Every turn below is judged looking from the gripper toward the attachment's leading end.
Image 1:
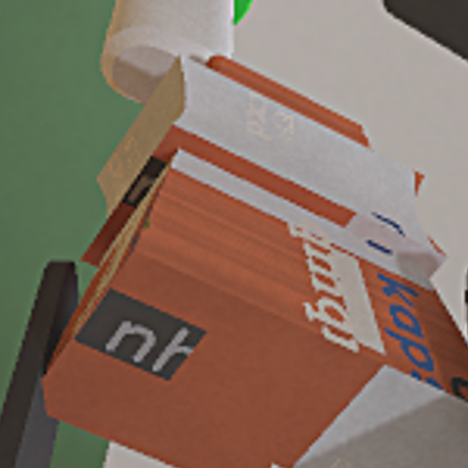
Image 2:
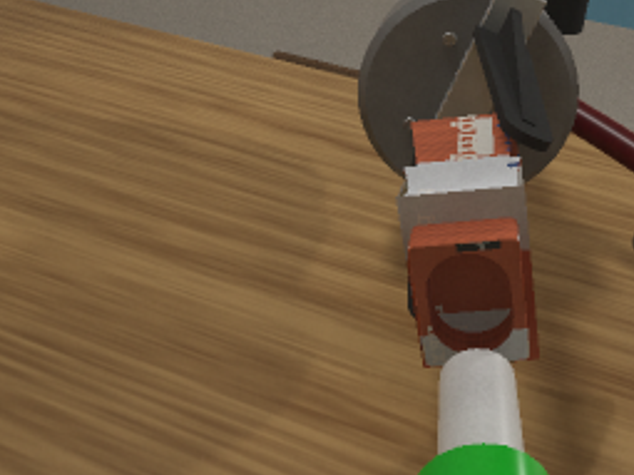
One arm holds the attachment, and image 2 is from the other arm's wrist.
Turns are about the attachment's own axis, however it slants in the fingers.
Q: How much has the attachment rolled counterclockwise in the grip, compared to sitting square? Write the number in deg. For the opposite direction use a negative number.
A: -32
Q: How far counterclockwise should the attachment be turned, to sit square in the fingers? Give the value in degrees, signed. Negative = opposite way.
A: 32
